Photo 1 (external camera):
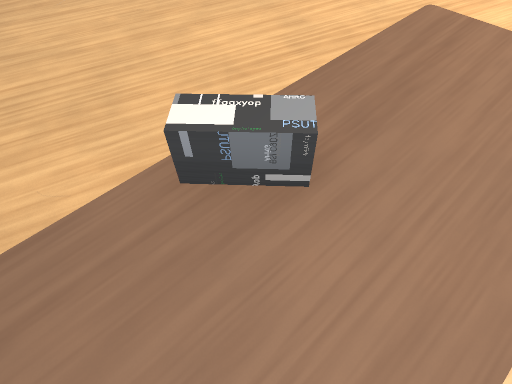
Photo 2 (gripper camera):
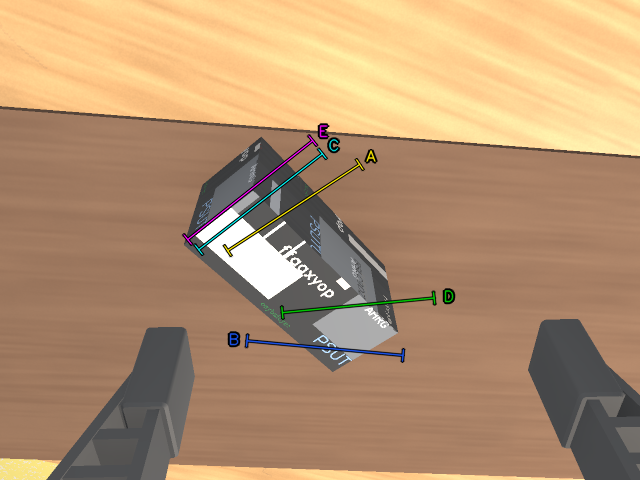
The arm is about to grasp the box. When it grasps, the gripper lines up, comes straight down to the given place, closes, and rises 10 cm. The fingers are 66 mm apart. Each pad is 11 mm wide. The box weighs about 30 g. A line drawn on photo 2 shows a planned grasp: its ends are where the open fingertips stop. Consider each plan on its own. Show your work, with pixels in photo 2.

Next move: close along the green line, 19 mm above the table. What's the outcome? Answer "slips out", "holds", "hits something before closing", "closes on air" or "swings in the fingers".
Open fingertips: [282, 312] and [434, 298]
Way in: clear.
The fingers overlap it by 26 mm from their tips.
They meet a corner or a slope.
That's too steep for friction to hold.
Answer: slips out

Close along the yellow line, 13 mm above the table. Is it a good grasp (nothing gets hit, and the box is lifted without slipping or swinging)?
Open fingertips: [227, 250] and [359, 164]
Way in: clear.
The fingers overlap it by 31 mm from their tips.
Width at the pads: 32 mm
Once gripped, the pads press on it head-on.
Weight: about 30 g
Center of mass: [297, 256], 15 mm horizontally from the middle of where it's gripped
The pads can hold that.
Answer: Yes.

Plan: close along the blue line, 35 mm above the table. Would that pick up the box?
Open fingertips: [247, 340] and [402, 355]
Way in: clear.
The fingers overlap it by 9 mm from their tips.
They only catch its edge, so the first finger pushes it aside.
Answer: No.
